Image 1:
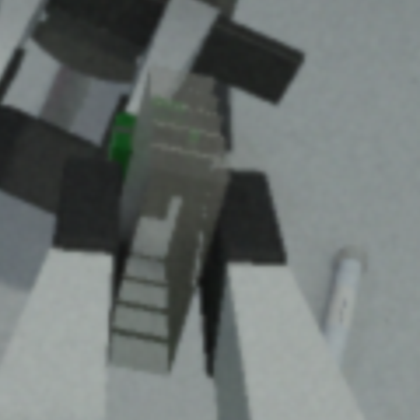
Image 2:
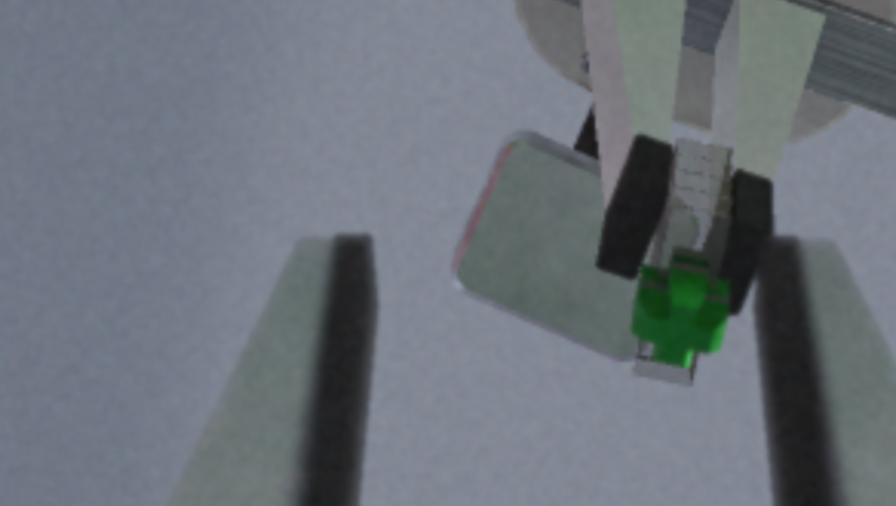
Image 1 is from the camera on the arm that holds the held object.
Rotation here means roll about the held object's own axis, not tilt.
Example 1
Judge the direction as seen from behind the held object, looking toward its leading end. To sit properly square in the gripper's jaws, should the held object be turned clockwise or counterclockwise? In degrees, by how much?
Counterclockwise, 9 deg

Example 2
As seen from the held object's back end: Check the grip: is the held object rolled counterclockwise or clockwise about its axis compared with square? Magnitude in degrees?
Clockwise, 9 deg

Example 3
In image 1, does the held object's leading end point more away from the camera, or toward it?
Away

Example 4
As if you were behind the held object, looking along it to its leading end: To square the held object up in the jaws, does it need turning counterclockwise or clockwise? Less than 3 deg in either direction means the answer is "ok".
Counterclockwise

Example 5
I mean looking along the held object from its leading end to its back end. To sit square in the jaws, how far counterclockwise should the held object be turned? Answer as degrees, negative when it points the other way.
-9
